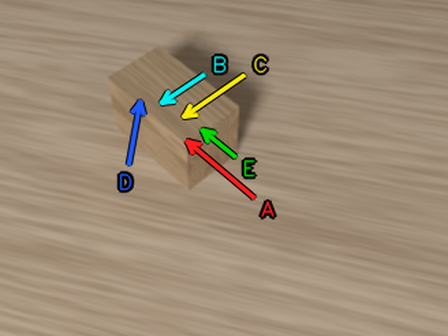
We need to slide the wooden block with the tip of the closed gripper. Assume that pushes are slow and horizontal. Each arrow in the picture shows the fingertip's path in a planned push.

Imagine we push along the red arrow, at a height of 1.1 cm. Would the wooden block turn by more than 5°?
No.
